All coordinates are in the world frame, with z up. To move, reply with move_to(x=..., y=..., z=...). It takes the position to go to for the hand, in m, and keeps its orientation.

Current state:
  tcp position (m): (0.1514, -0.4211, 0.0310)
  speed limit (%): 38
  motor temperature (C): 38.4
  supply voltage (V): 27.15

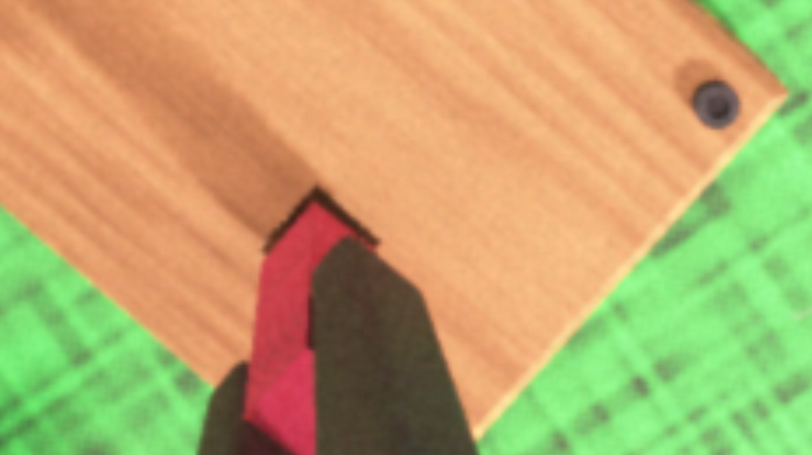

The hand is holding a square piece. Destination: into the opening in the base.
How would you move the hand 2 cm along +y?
move_to(x=0.1514, y=-0.4011, z=0.0310)
